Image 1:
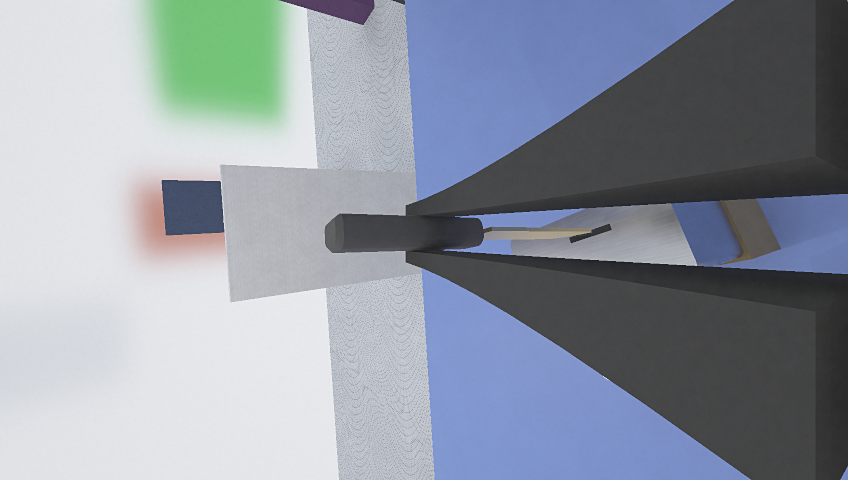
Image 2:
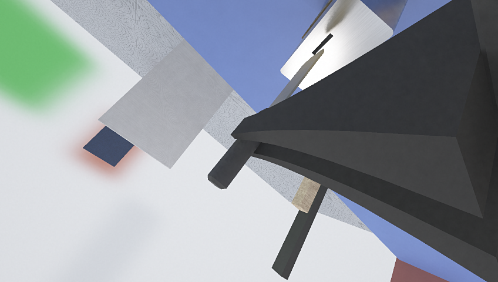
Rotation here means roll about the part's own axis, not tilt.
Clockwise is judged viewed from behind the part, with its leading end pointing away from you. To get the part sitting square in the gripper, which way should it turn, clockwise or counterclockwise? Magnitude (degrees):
10° clockwise
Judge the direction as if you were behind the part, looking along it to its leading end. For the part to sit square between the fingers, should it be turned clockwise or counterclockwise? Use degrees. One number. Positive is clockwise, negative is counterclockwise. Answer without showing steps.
+10
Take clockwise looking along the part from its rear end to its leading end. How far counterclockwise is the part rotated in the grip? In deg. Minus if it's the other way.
+10
